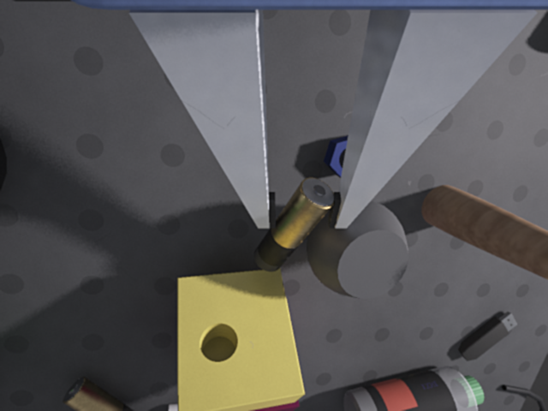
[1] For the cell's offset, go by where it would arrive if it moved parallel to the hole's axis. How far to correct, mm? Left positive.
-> 15.5 mm
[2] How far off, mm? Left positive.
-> -15.5 mm
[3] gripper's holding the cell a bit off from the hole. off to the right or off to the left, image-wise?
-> to the right
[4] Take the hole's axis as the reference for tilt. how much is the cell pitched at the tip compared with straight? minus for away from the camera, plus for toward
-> +4°
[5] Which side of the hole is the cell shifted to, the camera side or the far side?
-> The far side, 37.6 mm.
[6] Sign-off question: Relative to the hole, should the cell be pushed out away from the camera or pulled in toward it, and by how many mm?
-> In toward the camera, 37.6 mm
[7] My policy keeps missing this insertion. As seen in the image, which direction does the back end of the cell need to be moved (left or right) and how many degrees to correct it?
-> Left, 14 degrees
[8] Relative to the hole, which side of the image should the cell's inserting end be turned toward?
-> Right
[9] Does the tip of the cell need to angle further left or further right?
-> Further right
